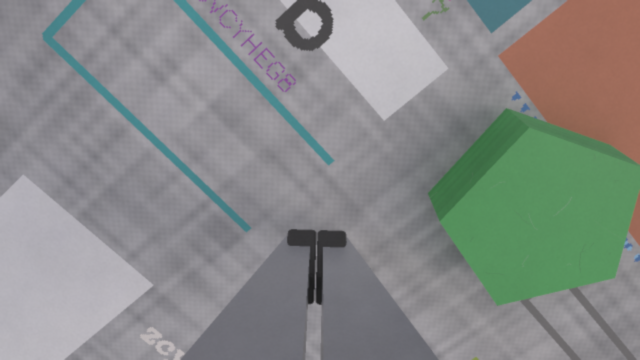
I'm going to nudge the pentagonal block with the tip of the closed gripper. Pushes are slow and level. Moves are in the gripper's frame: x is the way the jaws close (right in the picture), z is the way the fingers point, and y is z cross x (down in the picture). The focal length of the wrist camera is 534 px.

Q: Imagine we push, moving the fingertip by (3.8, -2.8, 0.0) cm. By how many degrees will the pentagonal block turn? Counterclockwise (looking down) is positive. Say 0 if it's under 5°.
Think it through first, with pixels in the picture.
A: The push goes from (316, 243) to (501, 132).
In the picture, it goes mostly right.
The center of mass is at (532, 208).
The push's line passes above the center of mass.
Pushing right, above the center of mass, turns it clockwise.
Answer: -42
